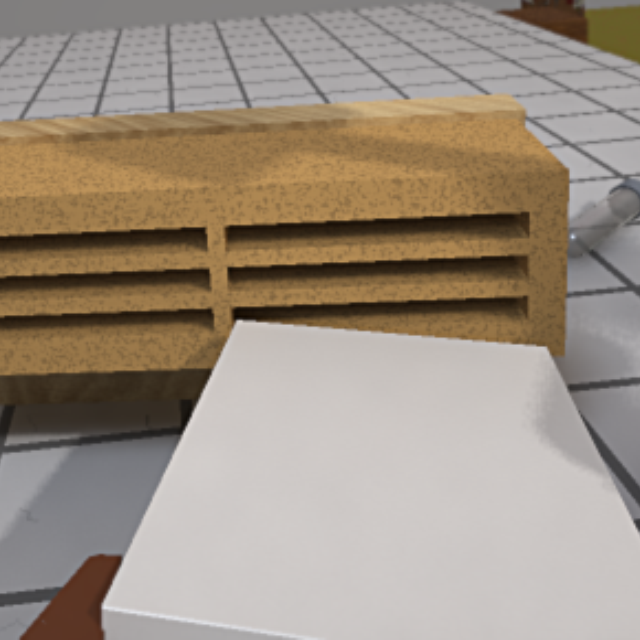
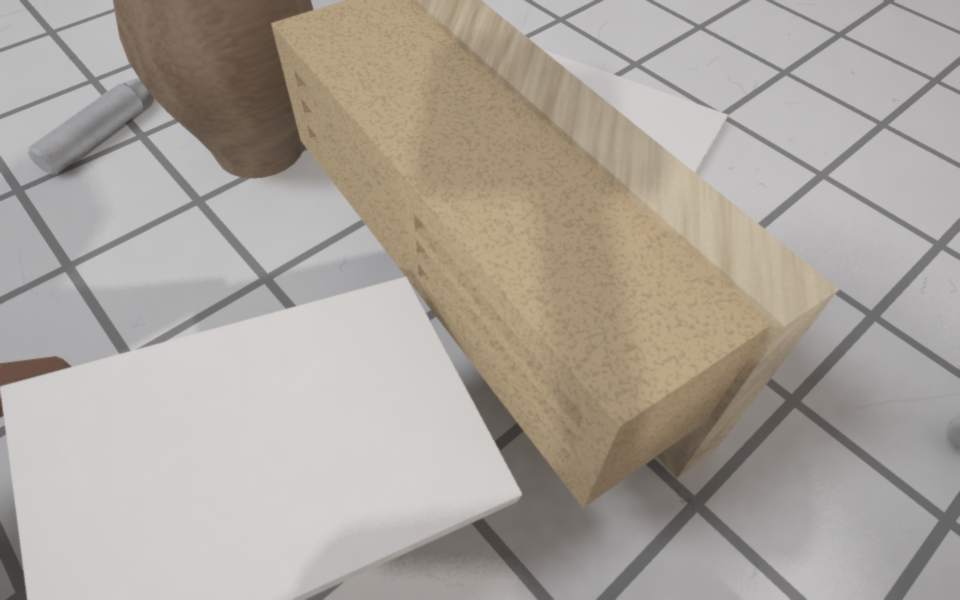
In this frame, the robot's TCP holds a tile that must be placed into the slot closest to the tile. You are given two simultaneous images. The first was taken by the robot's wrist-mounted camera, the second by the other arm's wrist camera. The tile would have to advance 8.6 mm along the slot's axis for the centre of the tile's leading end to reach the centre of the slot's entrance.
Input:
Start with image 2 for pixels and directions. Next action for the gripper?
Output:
Swing the tile's tail end 9.8 degrees down in the image and 5.3 degrees away from the camera, pivoting on its leading end. Roll it 4.3 degrees counterclockwise, as seen from its tail end. Move the tile 2 mm up in the image and 2 mm towards the camera. Then slide it straight in.

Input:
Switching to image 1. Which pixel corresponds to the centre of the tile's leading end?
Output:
[386, 343]

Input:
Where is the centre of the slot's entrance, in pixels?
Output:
[377, 314]

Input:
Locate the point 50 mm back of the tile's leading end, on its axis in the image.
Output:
[388, 471]

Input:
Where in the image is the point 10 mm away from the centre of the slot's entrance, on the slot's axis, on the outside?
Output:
[383, 338]

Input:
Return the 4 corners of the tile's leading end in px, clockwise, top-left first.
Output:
[237, 319], [546, 346], [544, 369], [236, 341]

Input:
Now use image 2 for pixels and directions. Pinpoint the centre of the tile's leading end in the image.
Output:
[457, 379]

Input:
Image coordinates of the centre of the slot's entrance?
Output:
[486, 356]

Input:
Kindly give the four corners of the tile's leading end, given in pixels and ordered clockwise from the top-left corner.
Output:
[406, 276], [522, 493], [517, 501], [405, 287]

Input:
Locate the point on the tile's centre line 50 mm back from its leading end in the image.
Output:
[243, 455]

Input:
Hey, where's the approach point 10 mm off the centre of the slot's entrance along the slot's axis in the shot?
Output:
[451, 376]

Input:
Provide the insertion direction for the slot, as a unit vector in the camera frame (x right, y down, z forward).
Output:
[0.83, -0.44, 0.35]

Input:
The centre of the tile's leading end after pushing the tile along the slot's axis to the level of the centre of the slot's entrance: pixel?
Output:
[487, 362]

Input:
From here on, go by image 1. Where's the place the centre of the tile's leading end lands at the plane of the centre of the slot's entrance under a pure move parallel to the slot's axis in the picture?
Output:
[381, 322]
